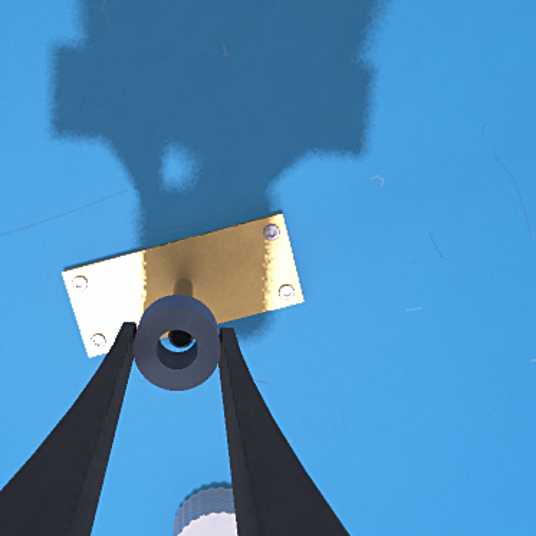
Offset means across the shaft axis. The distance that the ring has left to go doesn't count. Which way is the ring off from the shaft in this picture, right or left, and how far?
Left, 0.9 mm
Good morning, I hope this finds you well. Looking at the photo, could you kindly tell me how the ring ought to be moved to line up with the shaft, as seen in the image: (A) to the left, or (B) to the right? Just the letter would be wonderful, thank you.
B
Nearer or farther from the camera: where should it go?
farther
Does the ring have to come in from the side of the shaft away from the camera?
No
